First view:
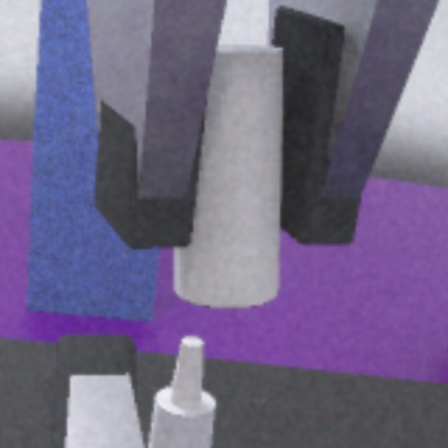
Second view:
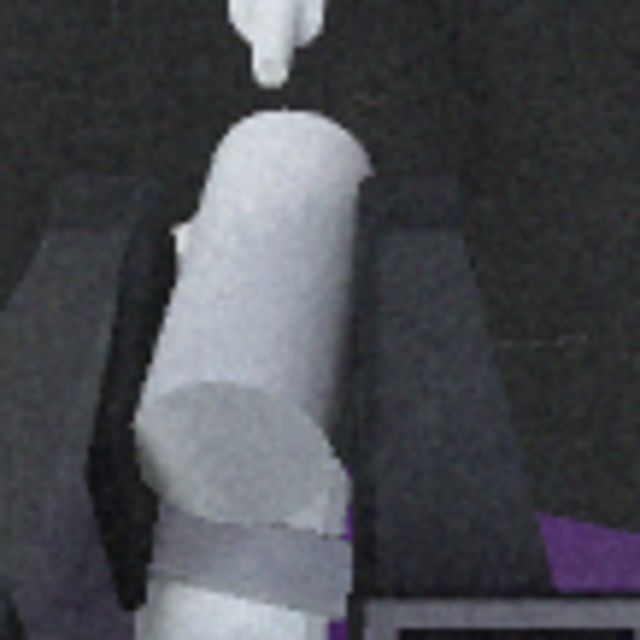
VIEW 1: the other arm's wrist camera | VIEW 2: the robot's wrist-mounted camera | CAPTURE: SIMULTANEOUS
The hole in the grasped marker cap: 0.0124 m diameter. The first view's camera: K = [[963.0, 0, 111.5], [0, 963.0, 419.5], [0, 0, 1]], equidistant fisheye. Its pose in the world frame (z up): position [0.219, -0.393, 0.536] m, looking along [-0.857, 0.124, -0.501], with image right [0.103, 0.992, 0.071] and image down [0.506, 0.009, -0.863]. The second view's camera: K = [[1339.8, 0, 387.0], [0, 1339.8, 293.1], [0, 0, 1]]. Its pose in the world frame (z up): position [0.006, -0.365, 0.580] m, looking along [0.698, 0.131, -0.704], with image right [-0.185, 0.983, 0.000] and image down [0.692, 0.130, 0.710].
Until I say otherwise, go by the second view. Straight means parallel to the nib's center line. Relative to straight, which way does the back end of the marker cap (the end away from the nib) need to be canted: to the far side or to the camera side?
Far side
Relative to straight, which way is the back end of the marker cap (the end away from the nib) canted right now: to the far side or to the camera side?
Camera side
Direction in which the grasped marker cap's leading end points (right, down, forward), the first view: [0.03, 0.90, 0.44]
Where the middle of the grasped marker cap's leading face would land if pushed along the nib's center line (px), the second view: [298, 110]
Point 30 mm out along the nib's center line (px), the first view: [213, 156]
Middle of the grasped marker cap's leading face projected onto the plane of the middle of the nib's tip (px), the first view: [218, 353]
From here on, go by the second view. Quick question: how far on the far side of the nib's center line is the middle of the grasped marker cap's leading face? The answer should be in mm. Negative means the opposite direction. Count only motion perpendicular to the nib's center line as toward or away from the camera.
4
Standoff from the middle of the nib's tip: 10 mm
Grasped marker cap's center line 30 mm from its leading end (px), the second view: [244, 397]
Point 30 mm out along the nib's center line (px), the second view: [248, 288]
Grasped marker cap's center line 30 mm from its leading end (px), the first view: [228, 91]
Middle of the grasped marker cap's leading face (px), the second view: [293, 177]
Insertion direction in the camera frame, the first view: [-0.07, 0.86, 0.50]
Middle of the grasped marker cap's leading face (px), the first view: [226, 291]
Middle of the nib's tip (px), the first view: [192, 341]
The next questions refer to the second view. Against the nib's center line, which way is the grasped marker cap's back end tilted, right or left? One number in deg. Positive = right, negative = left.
-5
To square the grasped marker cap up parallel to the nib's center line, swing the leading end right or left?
Left
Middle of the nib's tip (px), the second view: [270, 72]
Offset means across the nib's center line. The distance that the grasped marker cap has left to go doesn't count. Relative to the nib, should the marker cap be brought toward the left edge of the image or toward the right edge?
It should be brought toward the left edge.
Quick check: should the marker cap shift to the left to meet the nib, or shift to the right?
It should shift to the left.
